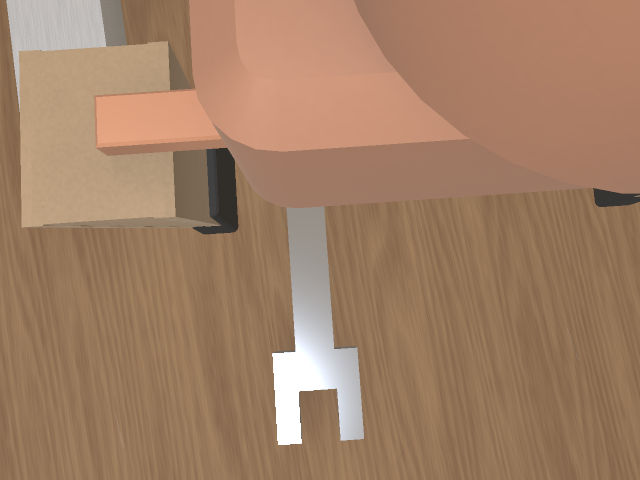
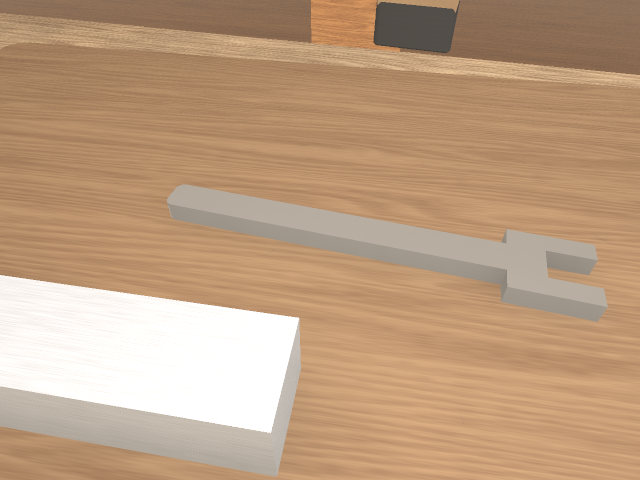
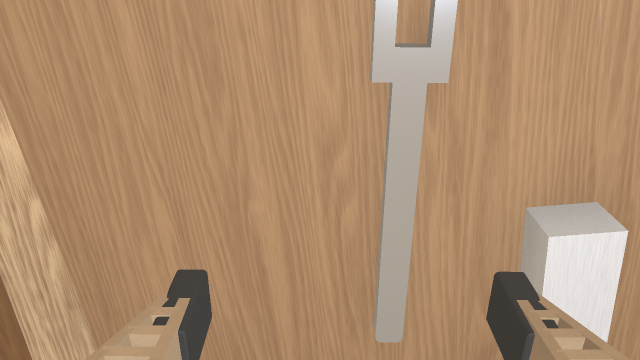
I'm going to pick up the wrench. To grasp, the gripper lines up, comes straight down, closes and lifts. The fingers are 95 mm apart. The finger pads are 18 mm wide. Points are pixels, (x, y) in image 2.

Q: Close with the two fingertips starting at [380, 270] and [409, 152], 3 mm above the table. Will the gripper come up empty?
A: No
